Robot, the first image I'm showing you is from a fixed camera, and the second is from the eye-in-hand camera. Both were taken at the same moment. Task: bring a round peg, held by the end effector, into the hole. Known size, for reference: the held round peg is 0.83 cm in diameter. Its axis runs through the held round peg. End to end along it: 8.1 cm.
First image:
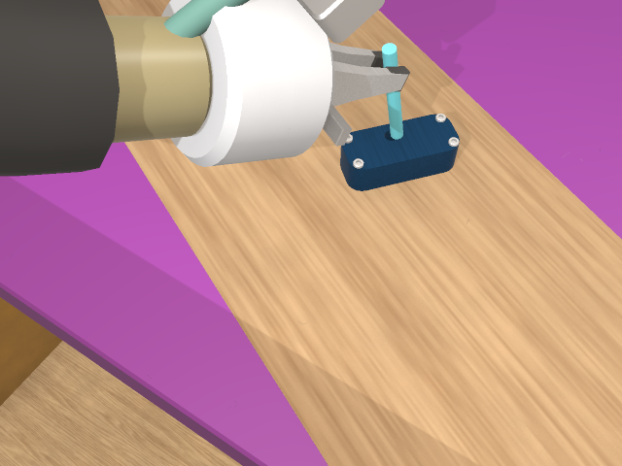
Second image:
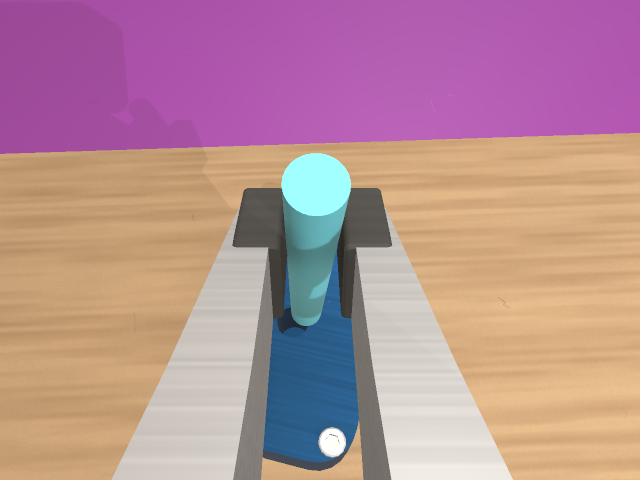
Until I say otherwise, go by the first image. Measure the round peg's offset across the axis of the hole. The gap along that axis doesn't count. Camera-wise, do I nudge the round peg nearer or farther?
farther
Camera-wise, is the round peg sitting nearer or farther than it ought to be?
nearer
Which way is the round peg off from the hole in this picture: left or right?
right
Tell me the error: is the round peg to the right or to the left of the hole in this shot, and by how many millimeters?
To the right, 3.7 millimeters
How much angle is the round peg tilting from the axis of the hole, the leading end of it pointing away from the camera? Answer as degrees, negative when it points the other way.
8
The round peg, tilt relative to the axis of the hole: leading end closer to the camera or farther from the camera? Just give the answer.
farther
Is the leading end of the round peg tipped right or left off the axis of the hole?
right
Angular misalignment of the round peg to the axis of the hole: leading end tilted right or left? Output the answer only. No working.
right
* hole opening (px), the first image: (391, 135)
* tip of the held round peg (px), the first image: (396, 134)
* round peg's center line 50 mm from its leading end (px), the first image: (392, 84)
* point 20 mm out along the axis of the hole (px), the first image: (393, 114)
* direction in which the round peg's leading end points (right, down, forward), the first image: [0.16, 0.46, 0.87]
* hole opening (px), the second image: (292, 321)
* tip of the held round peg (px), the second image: (306, 310)
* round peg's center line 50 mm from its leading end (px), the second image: (310, 258)
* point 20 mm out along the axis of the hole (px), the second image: (289, 293)
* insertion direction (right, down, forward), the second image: [0.00, 0.51, 0.86]
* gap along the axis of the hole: 4.2 mm
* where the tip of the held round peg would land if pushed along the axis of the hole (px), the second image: (306, 316)
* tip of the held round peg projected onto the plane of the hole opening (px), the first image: (396, 138)
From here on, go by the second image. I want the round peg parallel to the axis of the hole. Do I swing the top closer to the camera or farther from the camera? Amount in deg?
farther, 11 degrees
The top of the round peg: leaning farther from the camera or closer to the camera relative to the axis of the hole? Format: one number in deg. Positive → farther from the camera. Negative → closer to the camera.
-11
